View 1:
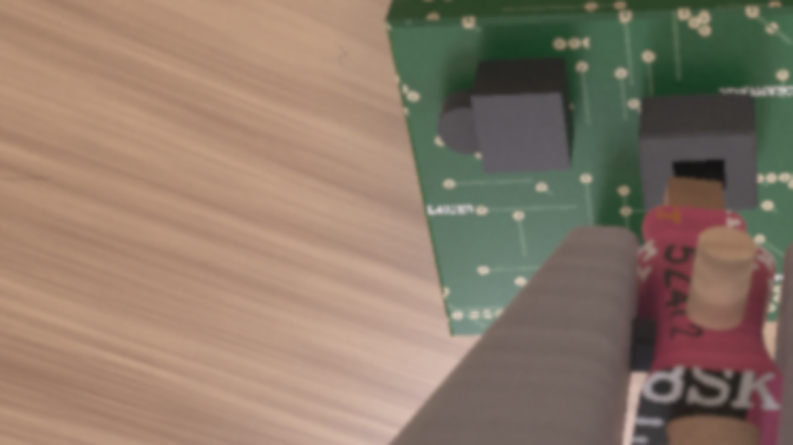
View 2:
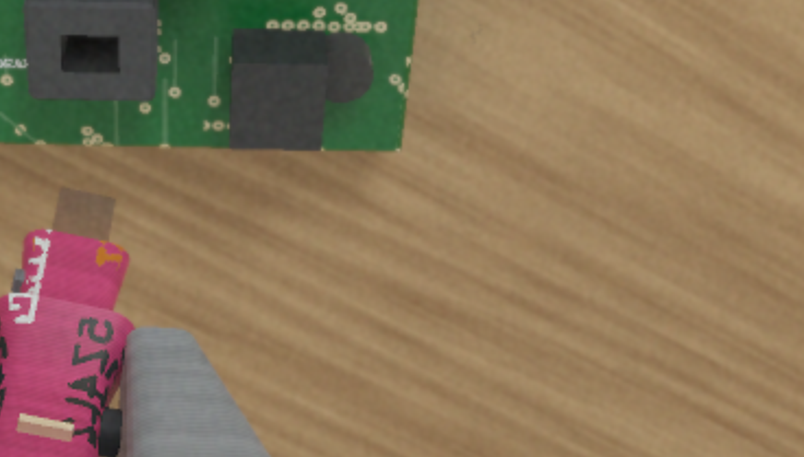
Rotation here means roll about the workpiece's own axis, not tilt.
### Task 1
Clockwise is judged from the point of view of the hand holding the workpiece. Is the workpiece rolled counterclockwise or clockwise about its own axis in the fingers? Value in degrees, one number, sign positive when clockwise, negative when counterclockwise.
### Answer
6
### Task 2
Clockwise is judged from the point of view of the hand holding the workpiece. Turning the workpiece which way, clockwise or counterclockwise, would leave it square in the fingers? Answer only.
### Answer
counterclockwise
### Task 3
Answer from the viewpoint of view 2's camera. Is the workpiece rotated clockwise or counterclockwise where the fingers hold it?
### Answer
clockwise
